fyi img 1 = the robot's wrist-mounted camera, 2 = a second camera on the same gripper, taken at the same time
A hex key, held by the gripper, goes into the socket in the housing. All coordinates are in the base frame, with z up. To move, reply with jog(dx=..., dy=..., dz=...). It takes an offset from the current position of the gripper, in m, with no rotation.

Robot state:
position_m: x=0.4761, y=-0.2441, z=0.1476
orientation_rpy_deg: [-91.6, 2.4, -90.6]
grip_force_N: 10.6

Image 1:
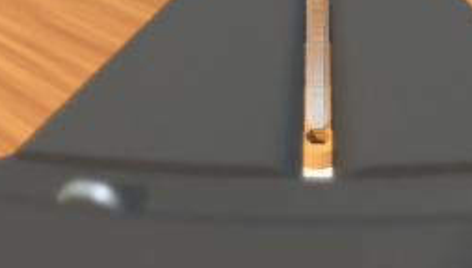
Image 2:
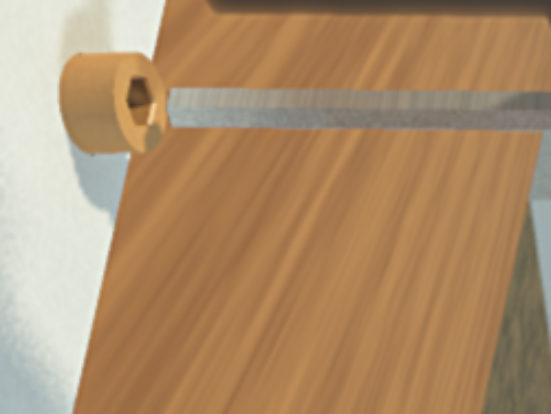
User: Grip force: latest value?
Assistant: 10.6 N
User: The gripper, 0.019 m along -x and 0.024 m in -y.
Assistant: jog(dx=-0.0190, dy=-0.0240, dz=0.0000)
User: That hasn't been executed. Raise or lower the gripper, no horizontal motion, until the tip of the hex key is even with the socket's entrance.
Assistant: jog(dx=0.0000, dy=0.0000, dz=-0.0028)
